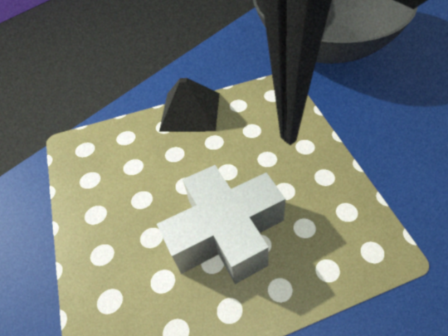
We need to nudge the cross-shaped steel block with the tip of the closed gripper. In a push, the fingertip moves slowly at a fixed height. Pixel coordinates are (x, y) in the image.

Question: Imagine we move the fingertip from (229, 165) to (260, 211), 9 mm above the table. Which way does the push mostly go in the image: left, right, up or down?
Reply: down

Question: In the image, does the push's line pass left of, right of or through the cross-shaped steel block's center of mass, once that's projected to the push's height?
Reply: Right of it

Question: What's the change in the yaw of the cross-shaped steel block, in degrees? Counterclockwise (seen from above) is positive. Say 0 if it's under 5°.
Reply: -22
